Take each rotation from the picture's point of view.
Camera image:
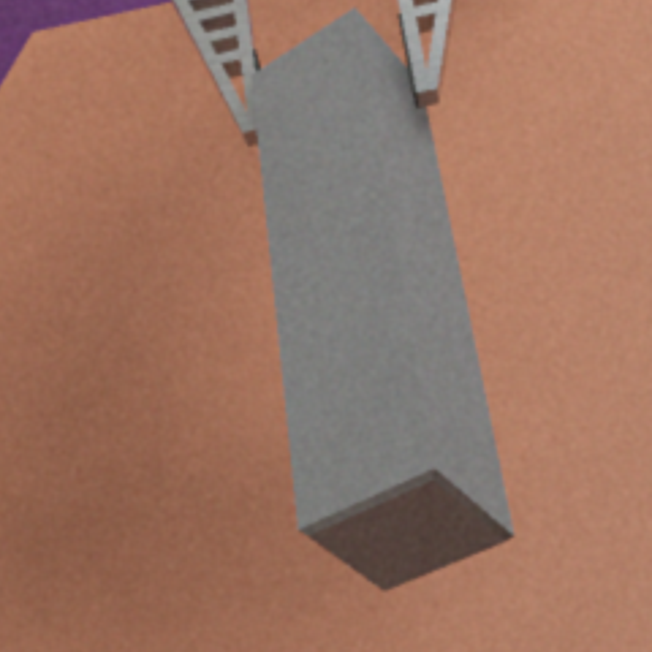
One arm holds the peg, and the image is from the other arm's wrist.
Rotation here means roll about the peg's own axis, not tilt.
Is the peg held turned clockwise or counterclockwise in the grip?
Counterclockwise

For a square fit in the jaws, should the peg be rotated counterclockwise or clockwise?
Clockwise
